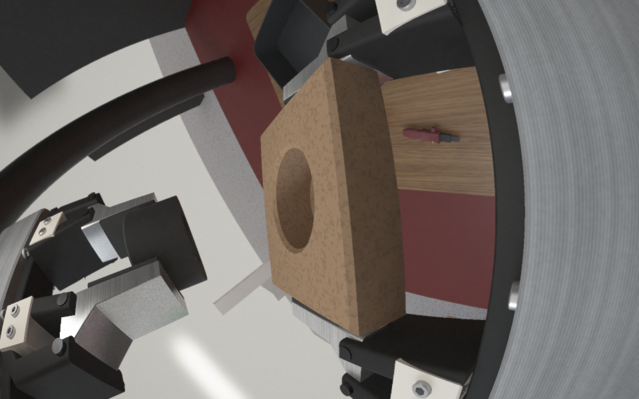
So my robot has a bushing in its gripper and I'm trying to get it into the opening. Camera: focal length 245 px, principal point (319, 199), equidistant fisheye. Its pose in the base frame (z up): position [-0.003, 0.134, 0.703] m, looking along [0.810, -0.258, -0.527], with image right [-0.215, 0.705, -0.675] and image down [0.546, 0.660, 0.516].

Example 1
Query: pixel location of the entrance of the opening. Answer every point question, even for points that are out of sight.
(288, 198)
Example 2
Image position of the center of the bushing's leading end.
(190, 238)
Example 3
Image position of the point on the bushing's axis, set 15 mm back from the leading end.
(154, 251)
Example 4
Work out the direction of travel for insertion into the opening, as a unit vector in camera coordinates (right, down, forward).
[0.87, -0.05, 0.48]
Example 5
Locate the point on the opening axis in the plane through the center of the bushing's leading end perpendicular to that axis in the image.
(186, 204)
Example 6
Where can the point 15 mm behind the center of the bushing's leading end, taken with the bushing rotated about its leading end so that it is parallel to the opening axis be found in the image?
(151, 240)
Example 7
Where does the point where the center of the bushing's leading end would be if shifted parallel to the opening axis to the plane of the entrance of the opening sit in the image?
(275, 230)
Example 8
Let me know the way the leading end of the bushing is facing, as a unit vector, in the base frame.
[0.02, 0.26, -0.97]
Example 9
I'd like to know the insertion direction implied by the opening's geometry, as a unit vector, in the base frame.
[0.18, 0.46, -0.87]
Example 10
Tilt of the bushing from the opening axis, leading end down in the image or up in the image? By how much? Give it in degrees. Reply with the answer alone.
16° up
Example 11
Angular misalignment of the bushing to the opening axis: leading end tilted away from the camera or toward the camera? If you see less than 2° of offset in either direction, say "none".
none
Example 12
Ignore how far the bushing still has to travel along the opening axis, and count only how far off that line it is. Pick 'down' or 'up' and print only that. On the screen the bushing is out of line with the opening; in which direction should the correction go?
up
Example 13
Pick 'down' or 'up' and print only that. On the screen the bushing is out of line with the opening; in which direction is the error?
down
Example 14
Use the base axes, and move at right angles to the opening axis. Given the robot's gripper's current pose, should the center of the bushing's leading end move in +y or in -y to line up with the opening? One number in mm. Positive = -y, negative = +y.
-1
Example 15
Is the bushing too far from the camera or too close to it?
Too far from the camera, by 17 mm.
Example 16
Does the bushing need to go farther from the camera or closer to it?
Closer to the camera, by 17 mm.
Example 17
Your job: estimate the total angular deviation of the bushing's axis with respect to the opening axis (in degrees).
16
